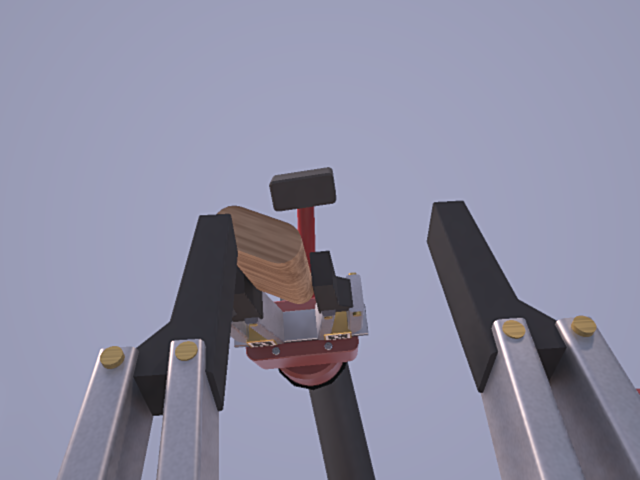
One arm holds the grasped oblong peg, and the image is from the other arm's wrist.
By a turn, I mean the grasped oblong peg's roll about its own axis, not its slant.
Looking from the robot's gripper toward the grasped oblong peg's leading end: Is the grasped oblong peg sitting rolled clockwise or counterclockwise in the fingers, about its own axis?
Counterclockwise
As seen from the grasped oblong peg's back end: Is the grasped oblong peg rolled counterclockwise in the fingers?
Yes
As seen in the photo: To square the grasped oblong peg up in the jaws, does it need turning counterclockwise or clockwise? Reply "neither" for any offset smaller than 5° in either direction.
Counterclockwise
